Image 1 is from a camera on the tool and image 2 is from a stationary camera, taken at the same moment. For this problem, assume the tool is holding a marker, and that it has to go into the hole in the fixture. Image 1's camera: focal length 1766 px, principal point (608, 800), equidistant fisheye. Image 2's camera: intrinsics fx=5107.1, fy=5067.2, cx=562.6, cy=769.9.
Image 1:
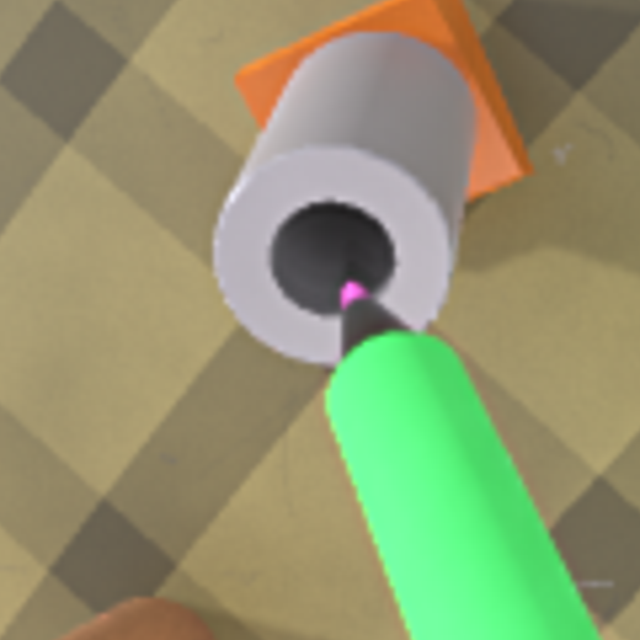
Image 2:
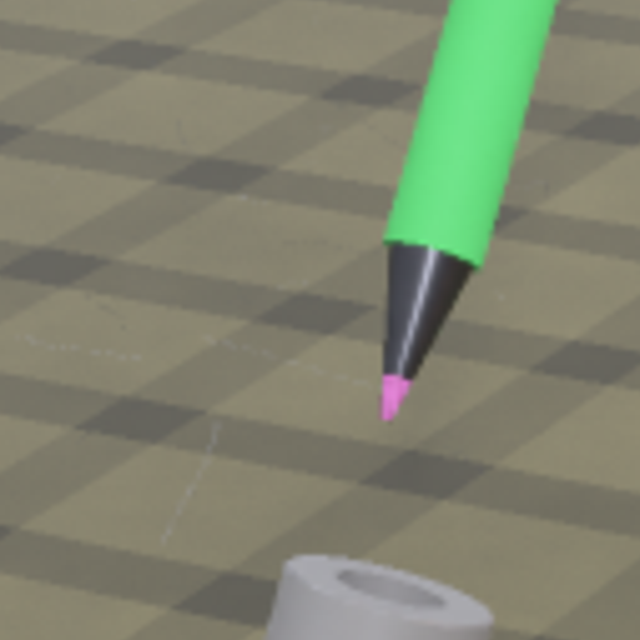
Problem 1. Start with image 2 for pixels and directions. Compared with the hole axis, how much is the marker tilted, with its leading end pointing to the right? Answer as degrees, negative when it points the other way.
-0.3

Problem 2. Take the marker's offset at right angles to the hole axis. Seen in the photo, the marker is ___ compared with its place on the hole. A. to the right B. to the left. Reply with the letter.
B

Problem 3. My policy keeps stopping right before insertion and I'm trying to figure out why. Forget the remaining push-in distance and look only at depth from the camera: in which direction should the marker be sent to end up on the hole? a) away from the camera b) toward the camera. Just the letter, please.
b

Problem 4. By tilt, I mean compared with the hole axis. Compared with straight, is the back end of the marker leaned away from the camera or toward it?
Away from the camera

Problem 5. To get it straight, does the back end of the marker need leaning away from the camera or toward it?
Toward the camera
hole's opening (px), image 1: (332, 260)
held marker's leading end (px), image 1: (351, 288)
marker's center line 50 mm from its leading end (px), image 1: (485, 594)
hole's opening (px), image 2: (390, 589)
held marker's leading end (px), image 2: (385, 419)
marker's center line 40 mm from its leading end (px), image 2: (475, 103)
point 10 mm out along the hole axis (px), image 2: (412, 510)
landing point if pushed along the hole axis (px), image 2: (344, 571)
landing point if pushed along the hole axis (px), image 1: (373, 215)
